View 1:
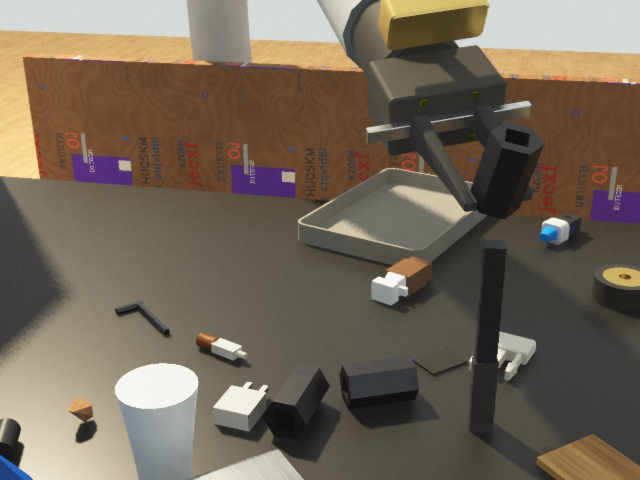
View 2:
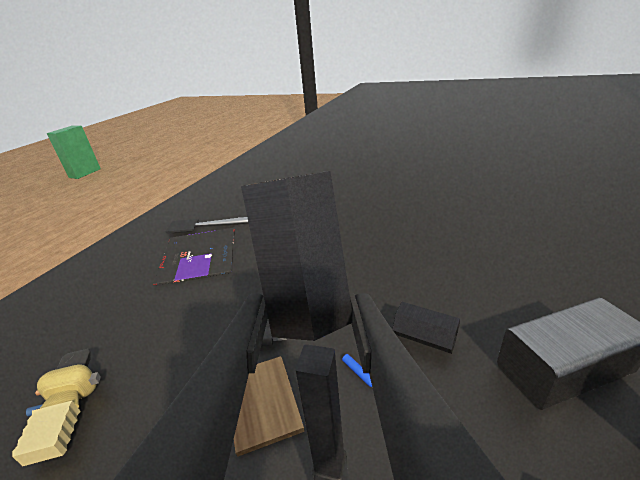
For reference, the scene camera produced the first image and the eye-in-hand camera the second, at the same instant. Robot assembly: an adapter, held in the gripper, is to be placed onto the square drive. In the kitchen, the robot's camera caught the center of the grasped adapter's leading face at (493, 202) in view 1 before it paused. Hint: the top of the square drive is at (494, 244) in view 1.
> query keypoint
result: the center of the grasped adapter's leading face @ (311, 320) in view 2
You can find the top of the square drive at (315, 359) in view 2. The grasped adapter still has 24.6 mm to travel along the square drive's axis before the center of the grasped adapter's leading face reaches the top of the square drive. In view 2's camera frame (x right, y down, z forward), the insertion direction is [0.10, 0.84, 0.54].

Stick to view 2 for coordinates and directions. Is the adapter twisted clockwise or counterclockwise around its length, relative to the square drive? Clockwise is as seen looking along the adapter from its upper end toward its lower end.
Clockwise
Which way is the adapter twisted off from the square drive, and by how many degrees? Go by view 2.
Clockwise, 8°
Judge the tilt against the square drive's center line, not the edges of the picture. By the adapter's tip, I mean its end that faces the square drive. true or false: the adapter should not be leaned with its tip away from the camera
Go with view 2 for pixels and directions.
false
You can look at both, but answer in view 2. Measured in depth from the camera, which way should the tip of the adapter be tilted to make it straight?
Away from the camera
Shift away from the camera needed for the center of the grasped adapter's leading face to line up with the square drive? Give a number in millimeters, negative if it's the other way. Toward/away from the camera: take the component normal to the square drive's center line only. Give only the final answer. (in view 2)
+4.2
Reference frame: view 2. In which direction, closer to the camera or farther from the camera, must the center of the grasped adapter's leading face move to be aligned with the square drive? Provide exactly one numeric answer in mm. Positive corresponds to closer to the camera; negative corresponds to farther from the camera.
-4.2
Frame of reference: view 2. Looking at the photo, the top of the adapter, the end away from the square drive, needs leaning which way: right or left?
right
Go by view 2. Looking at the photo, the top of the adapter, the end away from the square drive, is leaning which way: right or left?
left
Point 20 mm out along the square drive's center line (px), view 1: (497, 212)
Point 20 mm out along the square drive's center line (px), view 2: (310, 321)
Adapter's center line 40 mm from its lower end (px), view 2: (290, 201)
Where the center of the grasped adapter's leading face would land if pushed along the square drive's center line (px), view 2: (318, 368)
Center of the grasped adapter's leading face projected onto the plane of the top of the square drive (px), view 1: (490, 241)
